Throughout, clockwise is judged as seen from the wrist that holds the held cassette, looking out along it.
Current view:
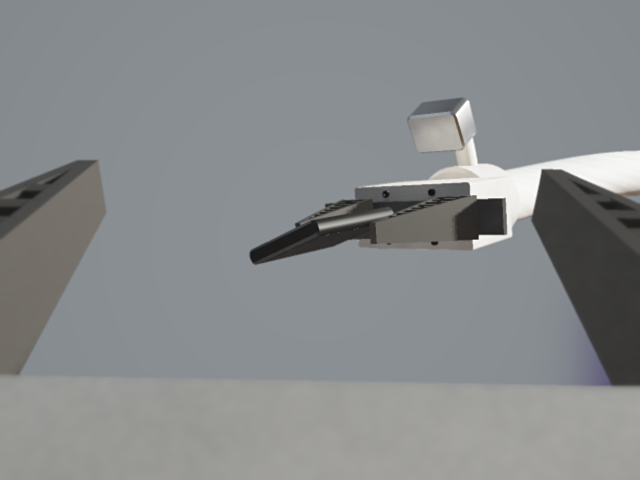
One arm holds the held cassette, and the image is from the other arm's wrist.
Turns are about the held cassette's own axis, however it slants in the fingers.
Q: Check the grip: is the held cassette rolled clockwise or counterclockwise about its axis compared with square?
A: Clockwise

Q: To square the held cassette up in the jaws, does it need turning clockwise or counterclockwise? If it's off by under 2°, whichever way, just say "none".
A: Counterclockwise
